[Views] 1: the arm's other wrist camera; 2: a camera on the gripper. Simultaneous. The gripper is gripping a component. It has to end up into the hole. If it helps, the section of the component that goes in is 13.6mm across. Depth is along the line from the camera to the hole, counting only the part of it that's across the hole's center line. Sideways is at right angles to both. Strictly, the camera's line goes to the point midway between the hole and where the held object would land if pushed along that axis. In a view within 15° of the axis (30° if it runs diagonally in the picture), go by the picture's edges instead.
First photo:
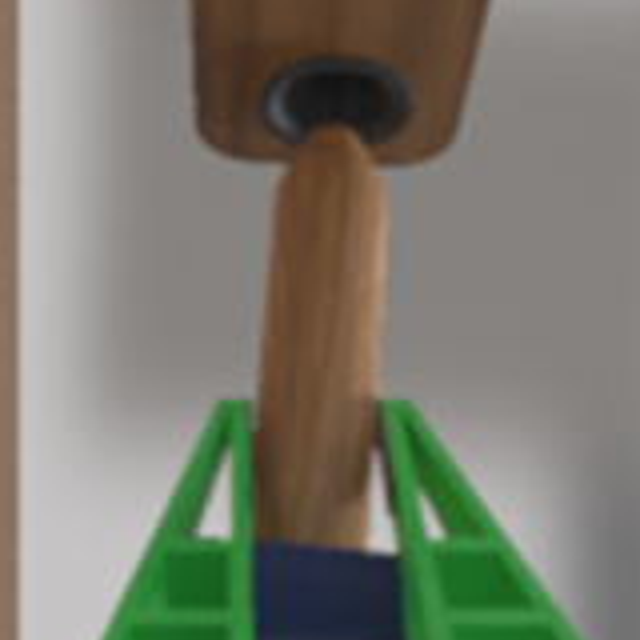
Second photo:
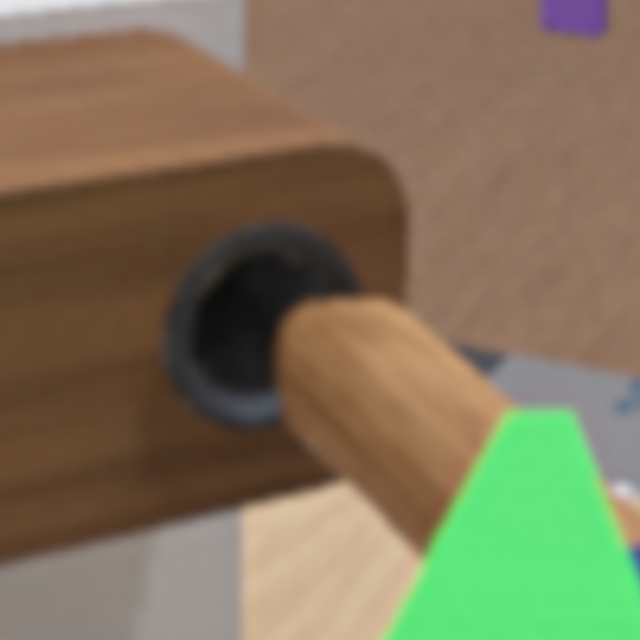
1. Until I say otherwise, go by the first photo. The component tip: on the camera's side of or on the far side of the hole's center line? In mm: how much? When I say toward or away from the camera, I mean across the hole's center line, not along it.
3 mm to the far side

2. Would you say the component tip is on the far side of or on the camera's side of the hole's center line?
Far side

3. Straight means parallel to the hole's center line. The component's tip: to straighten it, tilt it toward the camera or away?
Toward, by 3°.

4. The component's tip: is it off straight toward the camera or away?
Away, by 3°.
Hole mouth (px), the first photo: (335, 109)
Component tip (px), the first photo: (334, 140)
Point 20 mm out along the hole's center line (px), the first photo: (333, 252)
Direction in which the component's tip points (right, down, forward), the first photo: [0.09, -0.89, 0.45]
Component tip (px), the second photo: (311, 335)
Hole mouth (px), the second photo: (267, 330)
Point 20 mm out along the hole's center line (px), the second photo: (383, 419)
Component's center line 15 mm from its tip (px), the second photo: (391, 410)
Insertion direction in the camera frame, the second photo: [-0.54, -0.39, 0.74]
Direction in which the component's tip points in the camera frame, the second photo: [-0.50, -0.44, 0.74]
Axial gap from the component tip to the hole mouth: 2 mm
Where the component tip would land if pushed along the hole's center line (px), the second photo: (297, 325)
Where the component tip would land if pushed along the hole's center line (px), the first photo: (334, 123)
